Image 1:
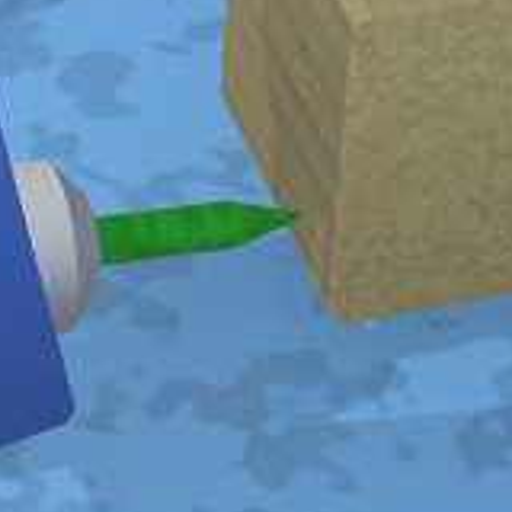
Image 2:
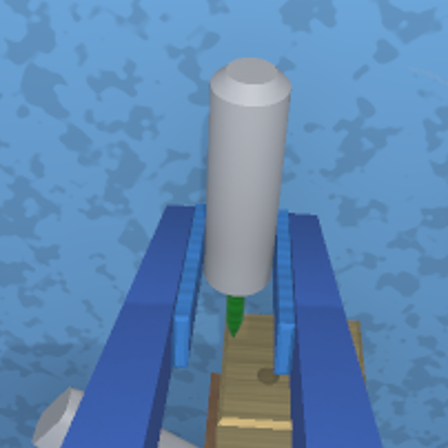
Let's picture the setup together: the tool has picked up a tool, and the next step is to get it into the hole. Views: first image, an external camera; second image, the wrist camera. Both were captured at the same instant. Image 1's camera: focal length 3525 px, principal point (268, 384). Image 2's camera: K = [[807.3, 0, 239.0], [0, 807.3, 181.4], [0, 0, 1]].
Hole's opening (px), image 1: (305, 71)
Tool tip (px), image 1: (299, 215)
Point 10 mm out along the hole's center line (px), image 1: (153, 96)
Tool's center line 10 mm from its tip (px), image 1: (147, 235)
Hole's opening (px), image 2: (268, 375)
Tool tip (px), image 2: (233, 336)
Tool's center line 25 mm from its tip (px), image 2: (240, 229)
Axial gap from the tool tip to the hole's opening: 0.0021 m
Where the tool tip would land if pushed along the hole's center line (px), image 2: (232, 345)
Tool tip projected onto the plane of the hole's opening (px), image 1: (330, 210)

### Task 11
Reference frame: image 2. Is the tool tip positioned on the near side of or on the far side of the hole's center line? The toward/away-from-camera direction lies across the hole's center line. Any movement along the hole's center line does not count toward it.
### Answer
Far side

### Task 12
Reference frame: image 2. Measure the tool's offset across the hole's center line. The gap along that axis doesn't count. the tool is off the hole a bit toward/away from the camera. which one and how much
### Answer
away, 6.1 mm

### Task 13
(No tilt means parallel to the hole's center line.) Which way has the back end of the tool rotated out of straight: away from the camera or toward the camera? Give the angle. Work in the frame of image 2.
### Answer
Toward the camera, 3°

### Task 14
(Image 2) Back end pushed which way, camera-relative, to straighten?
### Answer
Away from the camera.

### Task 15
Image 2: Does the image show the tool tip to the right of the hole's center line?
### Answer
No

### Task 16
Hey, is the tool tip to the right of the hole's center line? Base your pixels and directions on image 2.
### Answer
No
